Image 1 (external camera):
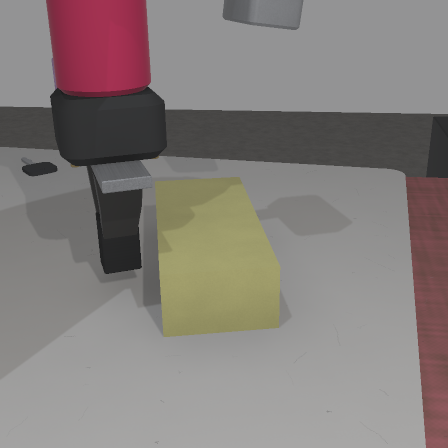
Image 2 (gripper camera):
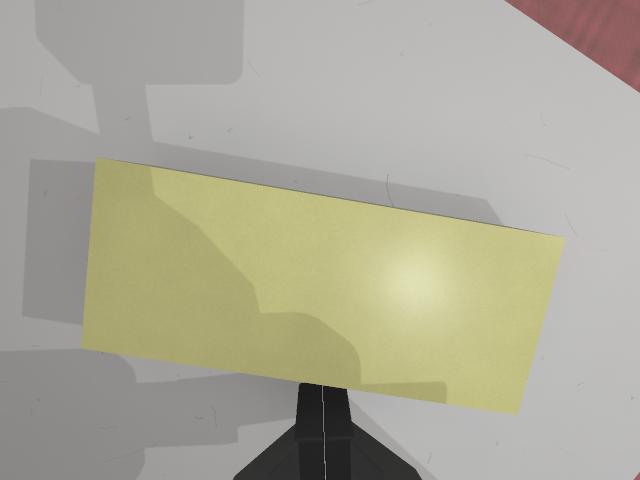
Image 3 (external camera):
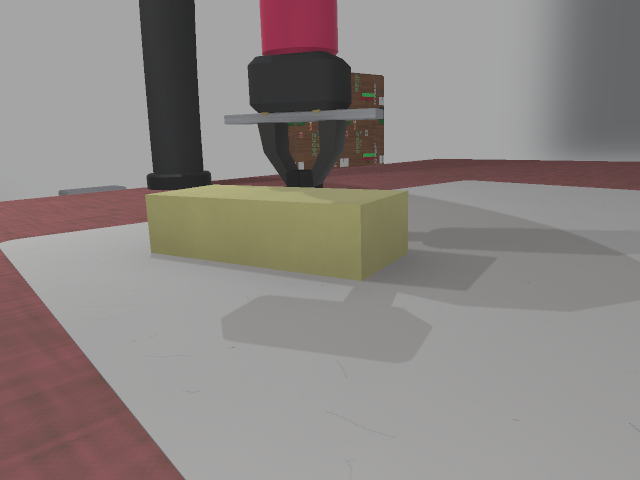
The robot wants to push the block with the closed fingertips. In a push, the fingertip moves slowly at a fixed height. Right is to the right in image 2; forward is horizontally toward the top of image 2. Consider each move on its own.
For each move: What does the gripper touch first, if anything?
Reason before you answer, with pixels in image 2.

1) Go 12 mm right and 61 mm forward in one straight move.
Path of the gripper's tip: [323, 406] to [354, 255]
Height above the table: 13 mm to 13 mm
After 10 mm, a finger hits the block at [370, 391].
Answer: The block

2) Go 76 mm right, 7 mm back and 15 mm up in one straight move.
Path of the gripper's tip: [323, 406] to [535, 448]
Height above the table: 13 mm to 28 mm
Nothing is in the way.
Answer: Nothing

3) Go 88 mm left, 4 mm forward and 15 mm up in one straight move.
Path of the gripper's tip: [323, 406] to [72, 423]
Height above the table: 13 mm to 27 mm
Nothing is in the way.
Answer: Nothing

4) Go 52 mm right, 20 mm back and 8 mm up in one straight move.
Path of the gripper's tip: [323, 406] to [458, 465]
Height above the table: 13 mm to 20 mm
Nothing is in the way.
Answer: Nothing
